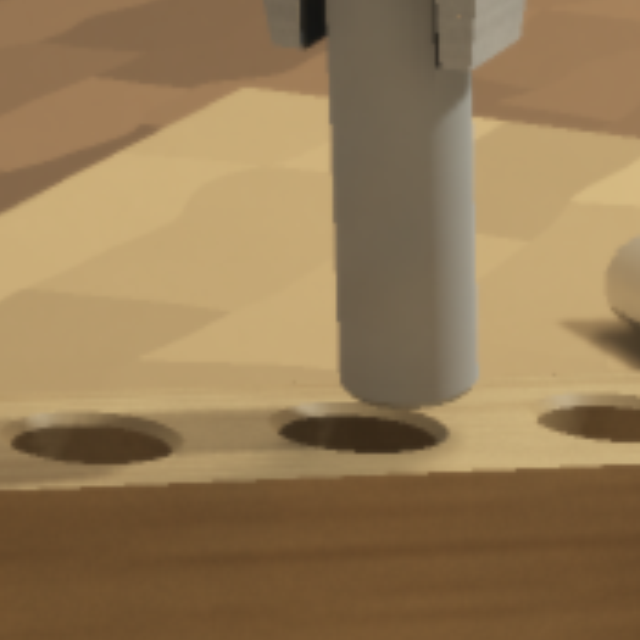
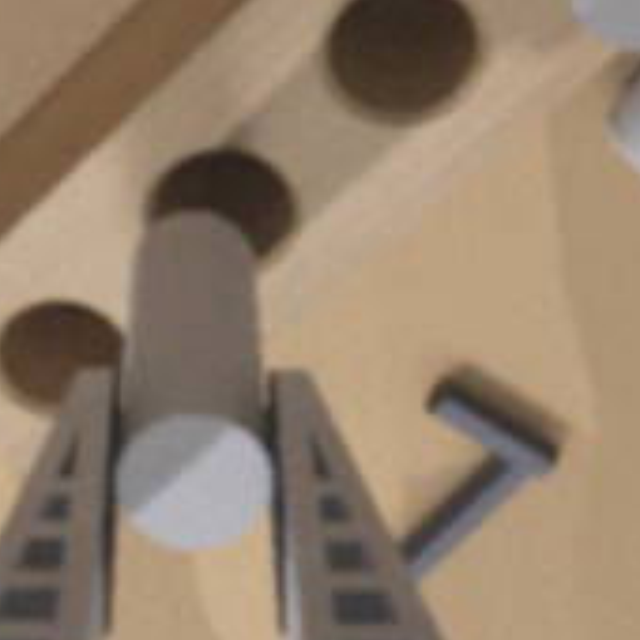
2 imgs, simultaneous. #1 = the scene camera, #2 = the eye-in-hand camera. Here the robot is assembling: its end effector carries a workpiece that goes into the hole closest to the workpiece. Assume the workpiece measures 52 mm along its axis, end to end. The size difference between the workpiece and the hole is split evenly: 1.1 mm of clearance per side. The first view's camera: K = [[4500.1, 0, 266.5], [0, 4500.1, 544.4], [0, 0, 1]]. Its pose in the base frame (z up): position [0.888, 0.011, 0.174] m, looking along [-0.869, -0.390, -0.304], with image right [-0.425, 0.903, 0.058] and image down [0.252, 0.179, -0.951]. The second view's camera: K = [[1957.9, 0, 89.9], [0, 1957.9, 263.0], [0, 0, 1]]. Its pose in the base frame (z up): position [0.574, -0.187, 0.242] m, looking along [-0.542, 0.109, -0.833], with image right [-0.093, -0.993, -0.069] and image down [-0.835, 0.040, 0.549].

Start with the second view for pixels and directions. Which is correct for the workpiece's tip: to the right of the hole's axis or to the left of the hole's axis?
left
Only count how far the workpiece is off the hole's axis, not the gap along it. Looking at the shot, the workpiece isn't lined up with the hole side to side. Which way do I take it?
Right
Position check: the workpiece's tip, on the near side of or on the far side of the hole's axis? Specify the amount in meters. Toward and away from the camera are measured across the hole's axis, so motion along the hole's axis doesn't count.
far side, 0.0048 m
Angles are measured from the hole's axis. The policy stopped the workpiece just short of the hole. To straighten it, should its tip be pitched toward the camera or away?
Its tip should be pitched toward the camera.
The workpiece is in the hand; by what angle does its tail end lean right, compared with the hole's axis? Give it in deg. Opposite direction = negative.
1.3
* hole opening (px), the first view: [358, 427]
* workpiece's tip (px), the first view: [409, 384]
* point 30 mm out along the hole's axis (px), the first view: [376, 163]
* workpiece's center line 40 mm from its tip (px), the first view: [399, 42]
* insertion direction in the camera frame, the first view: [-0.06, 0.95, 0.30]
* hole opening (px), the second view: [222, 215]
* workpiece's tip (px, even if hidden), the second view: [192, 266]
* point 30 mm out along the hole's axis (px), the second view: [219, 356]
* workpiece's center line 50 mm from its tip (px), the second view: [193, 472]
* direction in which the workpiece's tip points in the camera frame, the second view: [0.05, -0.41, 0.91]
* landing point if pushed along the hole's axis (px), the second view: [193, 246]
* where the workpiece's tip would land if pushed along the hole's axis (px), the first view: [406, 423]
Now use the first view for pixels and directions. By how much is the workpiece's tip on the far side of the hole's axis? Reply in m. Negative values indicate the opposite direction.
0.0026
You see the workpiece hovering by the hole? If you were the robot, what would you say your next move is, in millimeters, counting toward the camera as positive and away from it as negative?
+2.6 mm
